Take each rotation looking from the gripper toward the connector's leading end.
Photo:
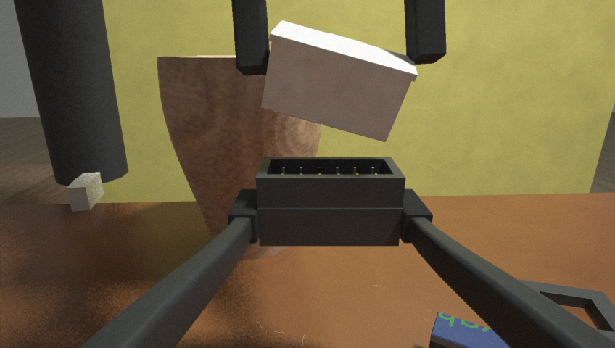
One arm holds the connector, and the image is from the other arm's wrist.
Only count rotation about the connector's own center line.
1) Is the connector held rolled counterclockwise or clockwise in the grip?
clockwise
